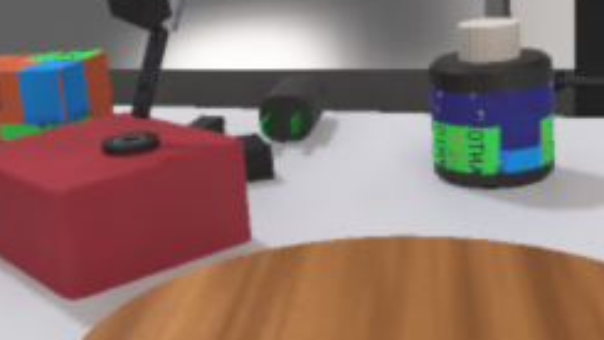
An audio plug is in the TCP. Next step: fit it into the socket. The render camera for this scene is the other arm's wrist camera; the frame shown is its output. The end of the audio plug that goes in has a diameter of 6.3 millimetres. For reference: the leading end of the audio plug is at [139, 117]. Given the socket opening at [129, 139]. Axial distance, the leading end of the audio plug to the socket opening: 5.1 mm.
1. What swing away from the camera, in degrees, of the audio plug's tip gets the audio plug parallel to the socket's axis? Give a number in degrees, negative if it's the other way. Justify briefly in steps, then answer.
If it were straight, the audio plug would be seen about 78° from end-on
It's seen about 86° from end-on
Its rear end leans 86 - 78 = 8° farther from the camera, so its tip points closer to the camera
Answer: 8
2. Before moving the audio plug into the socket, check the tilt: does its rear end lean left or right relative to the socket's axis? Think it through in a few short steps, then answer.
Tip at [139, 117]
30 mm back along its center line: [160, 27]
If it were straight, that would be at [127, 26]
The difference has a component of 32.7 px right
At about 3.12 px/mm, that's 32.7 / 3.12 = 10.5 mm
Its rear end leans asin(10.5 / 30) = 20° that way, so its tip points left
Answer: Right
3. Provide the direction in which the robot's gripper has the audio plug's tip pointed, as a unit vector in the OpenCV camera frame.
[-0.23, 0.97, 0.09]
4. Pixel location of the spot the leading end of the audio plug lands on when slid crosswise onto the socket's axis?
[127, 123]
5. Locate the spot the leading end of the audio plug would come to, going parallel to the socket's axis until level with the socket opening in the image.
[141, 133]
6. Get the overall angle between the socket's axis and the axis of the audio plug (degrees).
22°
